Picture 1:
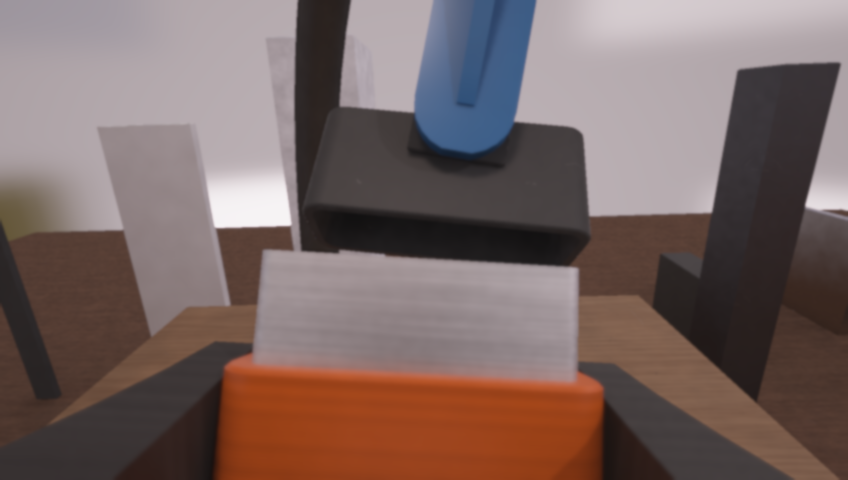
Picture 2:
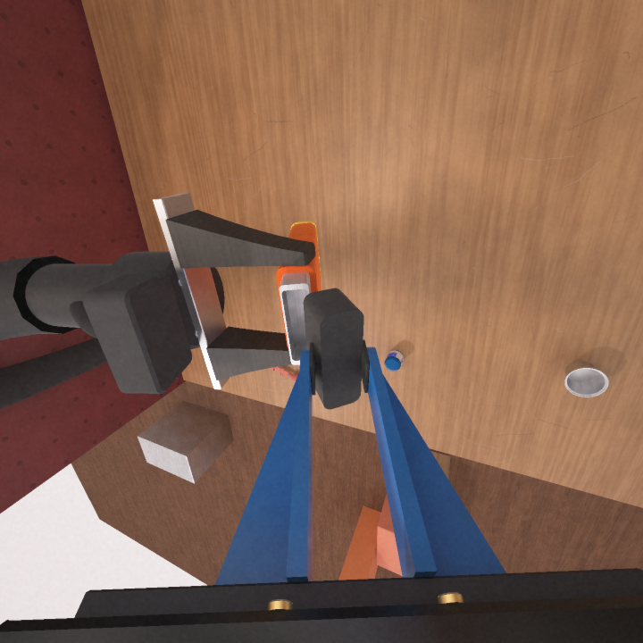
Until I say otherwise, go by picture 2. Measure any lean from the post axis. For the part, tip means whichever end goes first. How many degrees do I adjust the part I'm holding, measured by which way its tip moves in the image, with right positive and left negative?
19°
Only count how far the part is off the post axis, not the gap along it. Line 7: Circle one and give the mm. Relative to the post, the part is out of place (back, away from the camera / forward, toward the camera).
Back, away from the camera, 2.4 mm
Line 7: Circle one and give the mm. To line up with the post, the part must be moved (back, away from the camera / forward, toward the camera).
Forward, toward the camera, 2.4 mm
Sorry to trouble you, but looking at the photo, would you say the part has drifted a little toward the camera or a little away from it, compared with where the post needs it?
away
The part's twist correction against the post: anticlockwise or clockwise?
The twist correction is anticlockwise.
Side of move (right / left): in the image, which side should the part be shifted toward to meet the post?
Left
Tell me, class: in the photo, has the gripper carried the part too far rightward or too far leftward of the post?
It has carried it too far rightward.
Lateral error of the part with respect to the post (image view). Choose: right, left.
Right
